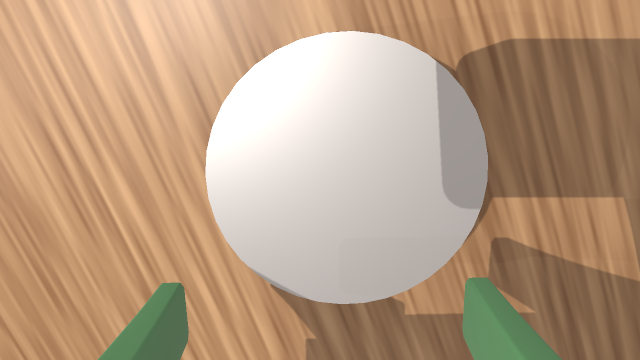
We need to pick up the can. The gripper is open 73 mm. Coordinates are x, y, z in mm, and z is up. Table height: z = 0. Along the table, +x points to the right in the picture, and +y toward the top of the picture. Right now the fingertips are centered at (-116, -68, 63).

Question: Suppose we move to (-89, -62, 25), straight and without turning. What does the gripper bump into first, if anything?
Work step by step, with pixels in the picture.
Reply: Path of the gripper's tip: (324, 308) to (407, 232)
Height above the table: 63 mm to 25 mm
After 35 mm, a finger hits the can at (261, 270).
Answer: The can

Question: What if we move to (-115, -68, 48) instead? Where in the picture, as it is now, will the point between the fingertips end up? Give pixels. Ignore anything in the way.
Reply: (329, 282)

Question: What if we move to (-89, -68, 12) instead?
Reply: (398, 234)
